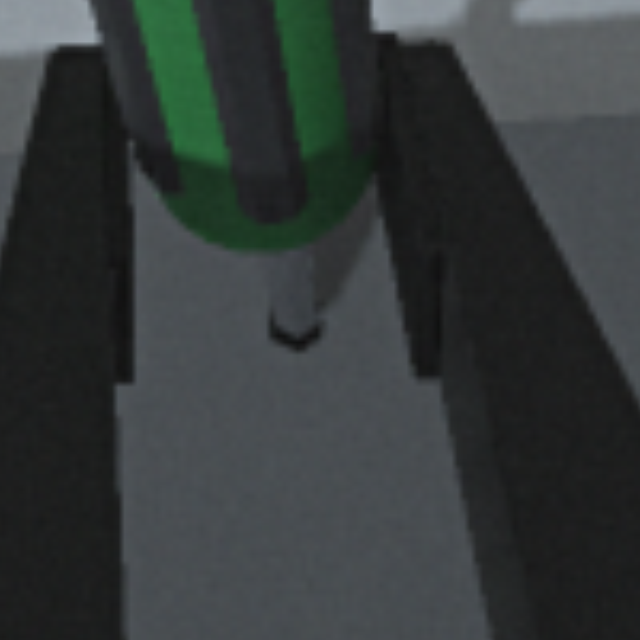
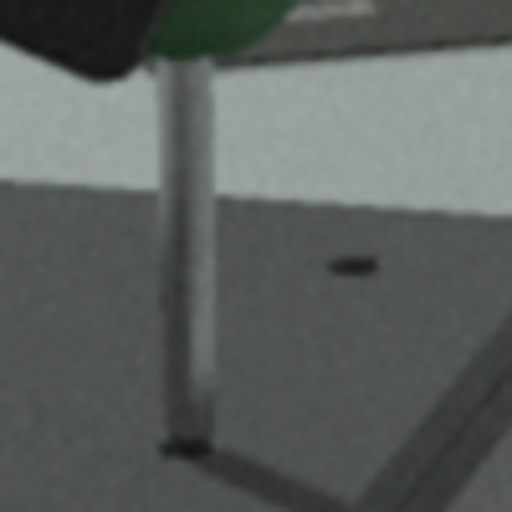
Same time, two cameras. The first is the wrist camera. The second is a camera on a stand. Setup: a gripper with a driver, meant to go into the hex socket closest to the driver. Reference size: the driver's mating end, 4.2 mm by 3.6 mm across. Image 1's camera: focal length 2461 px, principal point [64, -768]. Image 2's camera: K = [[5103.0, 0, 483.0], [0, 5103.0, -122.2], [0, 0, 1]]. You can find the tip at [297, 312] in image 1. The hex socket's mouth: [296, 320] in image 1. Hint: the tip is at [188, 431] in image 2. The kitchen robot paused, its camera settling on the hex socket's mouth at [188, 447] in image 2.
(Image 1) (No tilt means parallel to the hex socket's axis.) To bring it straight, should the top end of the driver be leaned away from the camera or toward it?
Lean it 1.7 degrees toward the camera.
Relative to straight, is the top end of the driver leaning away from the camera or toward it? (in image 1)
It leans 1.7 degrees away from the camera.
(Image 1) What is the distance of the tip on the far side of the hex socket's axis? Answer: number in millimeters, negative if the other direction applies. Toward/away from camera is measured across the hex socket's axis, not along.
0
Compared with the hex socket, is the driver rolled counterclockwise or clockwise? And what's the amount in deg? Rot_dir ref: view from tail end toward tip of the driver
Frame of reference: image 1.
Unclear from this view: somewhere between 22.0° clockwise and 8.0° counterclockwise. I'd look again from closer, or from another side.
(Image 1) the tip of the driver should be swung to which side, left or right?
left
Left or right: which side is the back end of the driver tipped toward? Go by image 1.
Left
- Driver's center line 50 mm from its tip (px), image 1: [238, 31]
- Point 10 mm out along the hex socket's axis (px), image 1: [292, 276]
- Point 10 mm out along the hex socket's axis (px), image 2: [181, 323]
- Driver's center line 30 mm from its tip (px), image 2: [184, 48]
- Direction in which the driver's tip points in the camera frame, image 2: [0.00, 0.97, 0.25]
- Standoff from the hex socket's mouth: 1 mm
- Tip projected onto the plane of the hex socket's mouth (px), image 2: [189, 448]
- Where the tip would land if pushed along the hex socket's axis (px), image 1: [297, 318]
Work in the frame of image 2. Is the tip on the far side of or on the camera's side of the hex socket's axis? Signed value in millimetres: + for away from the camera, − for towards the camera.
0
